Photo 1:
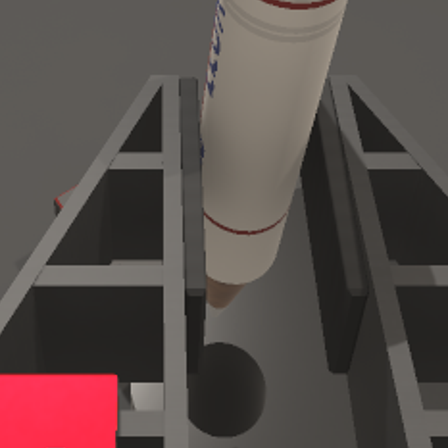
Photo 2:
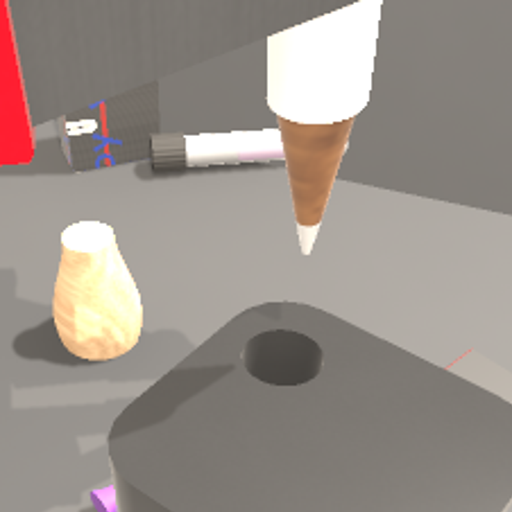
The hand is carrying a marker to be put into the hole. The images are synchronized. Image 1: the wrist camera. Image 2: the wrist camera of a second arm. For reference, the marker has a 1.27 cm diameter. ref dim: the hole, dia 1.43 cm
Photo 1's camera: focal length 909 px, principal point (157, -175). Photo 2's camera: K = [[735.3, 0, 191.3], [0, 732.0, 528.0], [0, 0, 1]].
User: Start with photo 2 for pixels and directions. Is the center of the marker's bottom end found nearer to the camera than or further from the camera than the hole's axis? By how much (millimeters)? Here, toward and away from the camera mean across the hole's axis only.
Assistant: 2.2 mm further

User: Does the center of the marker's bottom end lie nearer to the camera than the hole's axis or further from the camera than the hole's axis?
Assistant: further
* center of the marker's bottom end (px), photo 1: (214, 313)
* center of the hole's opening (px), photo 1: (221, 388)
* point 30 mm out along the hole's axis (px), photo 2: (304, 194)
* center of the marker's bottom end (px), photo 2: (306, 251)
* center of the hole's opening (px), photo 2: (282, 357)
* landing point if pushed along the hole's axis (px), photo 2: (292, 349)

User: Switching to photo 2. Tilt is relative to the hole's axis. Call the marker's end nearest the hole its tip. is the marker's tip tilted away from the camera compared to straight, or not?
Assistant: yes

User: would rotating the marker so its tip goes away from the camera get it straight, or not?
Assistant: no
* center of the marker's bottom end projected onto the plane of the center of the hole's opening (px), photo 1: (210, 375)
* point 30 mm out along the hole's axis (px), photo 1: (230, 288)
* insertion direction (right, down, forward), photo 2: [0.00, 0.57, 0.82]

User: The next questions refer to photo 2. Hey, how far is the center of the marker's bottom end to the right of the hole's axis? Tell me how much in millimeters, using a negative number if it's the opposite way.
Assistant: 1.4

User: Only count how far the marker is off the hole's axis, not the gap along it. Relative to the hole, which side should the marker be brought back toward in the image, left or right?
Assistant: Left
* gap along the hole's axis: 19.5 mm
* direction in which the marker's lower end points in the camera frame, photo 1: [-0.05, 0.78, 0.63]

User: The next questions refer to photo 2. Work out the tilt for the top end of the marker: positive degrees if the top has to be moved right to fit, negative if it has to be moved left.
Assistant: +3°
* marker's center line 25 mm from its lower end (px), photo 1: (232, 230)
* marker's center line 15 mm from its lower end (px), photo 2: (312, 159)

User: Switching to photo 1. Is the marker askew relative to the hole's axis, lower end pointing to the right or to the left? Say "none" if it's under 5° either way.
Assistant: none

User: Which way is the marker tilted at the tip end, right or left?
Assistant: Left
